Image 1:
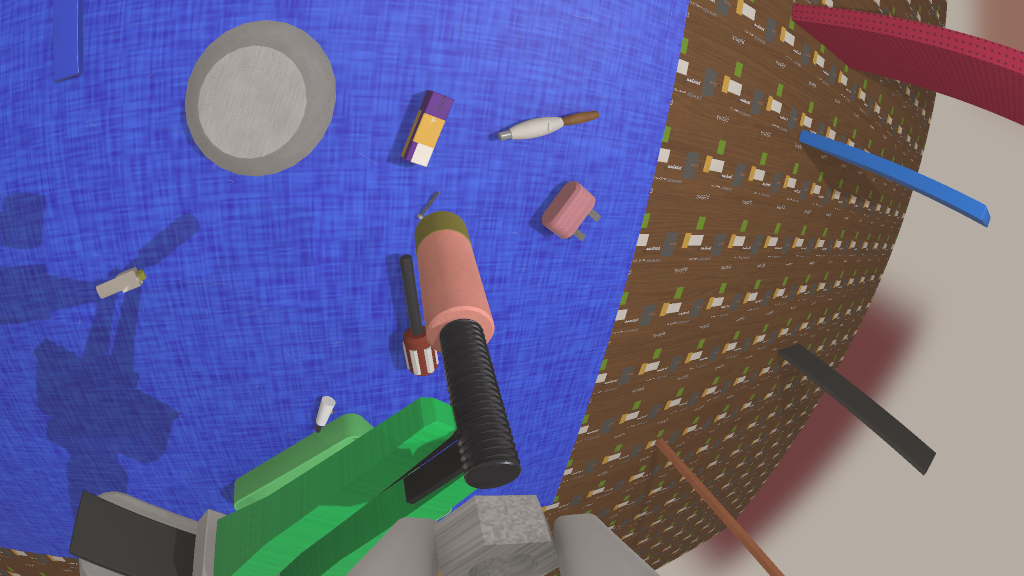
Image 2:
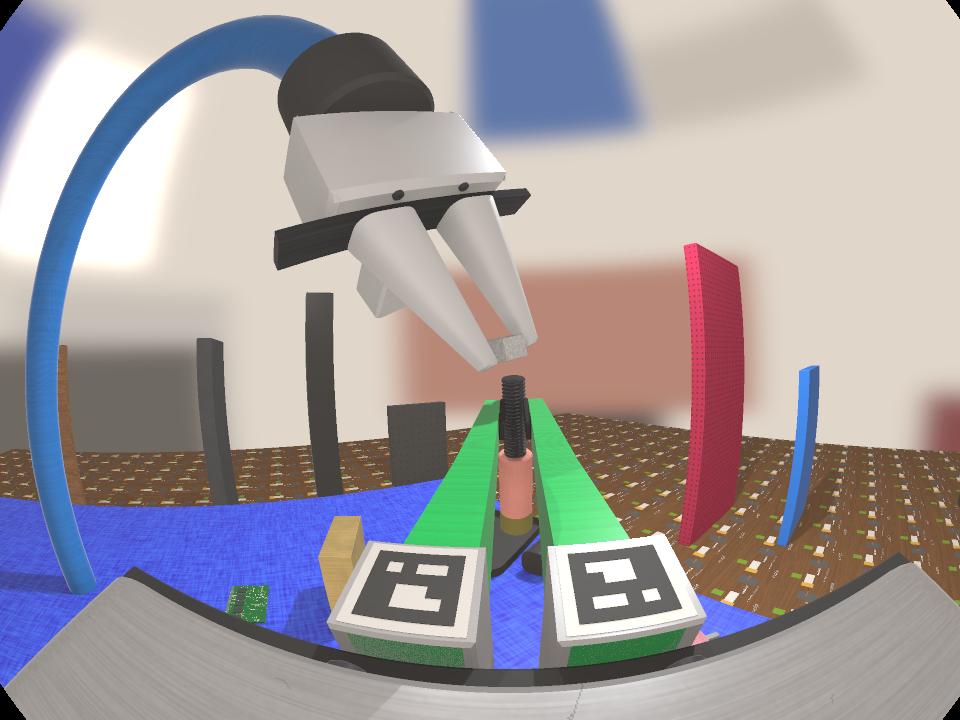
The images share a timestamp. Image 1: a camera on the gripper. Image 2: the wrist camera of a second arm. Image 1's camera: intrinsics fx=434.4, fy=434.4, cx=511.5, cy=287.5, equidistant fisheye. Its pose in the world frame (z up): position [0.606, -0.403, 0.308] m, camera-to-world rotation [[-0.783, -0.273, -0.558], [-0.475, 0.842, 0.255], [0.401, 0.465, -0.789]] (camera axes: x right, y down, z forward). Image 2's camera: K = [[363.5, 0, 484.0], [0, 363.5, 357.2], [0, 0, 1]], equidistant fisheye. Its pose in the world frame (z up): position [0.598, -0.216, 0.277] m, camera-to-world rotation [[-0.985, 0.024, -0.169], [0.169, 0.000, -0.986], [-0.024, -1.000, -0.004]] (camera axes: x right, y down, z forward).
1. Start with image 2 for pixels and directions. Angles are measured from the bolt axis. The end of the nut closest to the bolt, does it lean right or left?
It leans right.
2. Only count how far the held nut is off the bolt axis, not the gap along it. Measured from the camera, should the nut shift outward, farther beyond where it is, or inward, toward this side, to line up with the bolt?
Outward
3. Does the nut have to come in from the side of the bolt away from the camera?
No
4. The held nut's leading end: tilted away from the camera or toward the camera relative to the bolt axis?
Toward
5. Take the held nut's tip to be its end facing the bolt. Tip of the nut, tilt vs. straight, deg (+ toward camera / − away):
7°
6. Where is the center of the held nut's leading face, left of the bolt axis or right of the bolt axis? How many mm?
Left, 2 mm
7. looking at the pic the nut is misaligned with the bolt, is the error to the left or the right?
to the left
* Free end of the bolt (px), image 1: [494, 477]
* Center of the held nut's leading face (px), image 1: [492, 523]
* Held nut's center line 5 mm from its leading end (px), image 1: [498, 550]
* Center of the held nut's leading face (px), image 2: [507, 358]
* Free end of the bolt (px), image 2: [513, 378]
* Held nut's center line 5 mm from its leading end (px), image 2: [505, 346]
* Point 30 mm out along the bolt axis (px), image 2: [510, 304]
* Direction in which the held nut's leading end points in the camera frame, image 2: [0.20, 0.97, 0.10]
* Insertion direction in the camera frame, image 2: [0.05, 0.97, 0.23]
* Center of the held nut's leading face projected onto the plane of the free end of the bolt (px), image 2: [508, 379]
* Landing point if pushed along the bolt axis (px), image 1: [481, 477]
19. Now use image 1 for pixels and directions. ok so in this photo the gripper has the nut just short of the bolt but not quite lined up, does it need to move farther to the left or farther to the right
farther to the right
